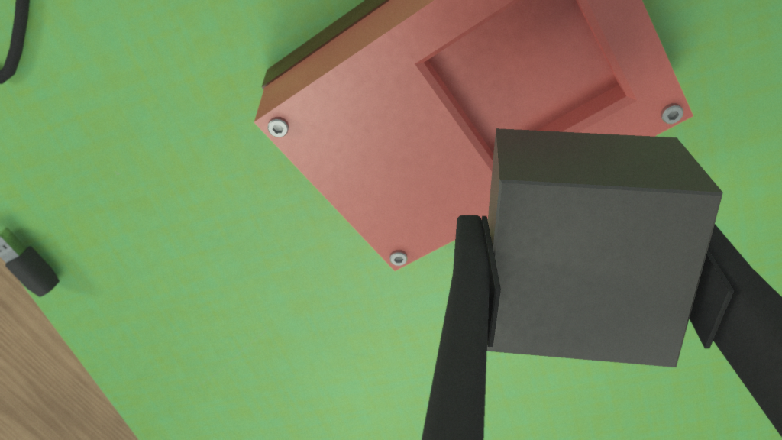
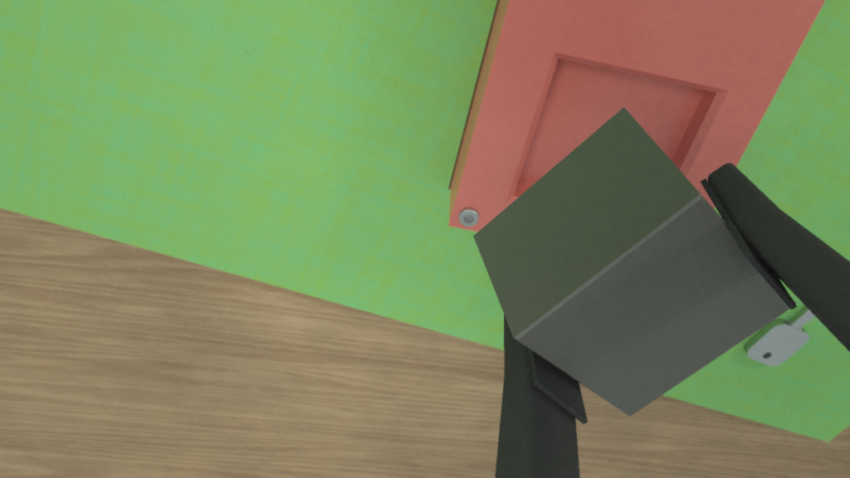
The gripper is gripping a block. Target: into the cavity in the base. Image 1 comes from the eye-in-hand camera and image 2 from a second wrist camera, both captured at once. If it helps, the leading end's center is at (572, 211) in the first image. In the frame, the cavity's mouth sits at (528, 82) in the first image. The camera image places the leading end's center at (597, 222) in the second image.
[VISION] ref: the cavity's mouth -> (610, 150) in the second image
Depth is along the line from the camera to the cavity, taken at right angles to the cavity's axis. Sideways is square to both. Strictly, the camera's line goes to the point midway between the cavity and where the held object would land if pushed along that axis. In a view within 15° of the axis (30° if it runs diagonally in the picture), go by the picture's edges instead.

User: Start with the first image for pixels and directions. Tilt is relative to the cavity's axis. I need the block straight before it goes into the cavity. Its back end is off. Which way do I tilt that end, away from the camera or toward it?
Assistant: Away from the camera.

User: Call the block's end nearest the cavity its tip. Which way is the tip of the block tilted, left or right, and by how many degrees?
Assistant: Right, 2 degrees

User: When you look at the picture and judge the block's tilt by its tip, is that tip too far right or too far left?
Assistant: The tip is too far right.

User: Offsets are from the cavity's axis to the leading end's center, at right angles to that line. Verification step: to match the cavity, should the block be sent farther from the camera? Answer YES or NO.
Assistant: NO

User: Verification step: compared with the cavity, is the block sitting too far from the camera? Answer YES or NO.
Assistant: YES
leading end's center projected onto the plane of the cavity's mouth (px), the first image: (535, 118)
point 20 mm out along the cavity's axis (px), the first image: (541, 114)
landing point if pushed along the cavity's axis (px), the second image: (573, 130)
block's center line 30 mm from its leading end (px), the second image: (653, 309)
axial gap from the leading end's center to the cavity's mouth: 48.5 mm
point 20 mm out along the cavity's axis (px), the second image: (621, 184)
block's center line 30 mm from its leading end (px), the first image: (590, 271)

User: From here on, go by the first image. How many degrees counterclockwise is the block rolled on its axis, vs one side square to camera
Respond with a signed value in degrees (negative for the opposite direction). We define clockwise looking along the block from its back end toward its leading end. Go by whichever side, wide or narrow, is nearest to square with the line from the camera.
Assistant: -22

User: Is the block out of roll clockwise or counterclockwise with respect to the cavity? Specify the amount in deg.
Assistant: clockwise, 35 deg

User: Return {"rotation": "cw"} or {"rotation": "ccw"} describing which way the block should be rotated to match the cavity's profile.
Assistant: {"rotation": "ccw"}

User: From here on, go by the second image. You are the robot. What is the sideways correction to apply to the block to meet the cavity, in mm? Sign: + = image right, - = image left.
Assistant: +8.4 mm

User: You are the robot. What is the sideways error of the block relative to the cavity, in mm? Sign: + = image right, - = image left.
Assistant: -8.4 mm

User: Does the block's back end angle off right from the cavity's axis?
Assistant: yes
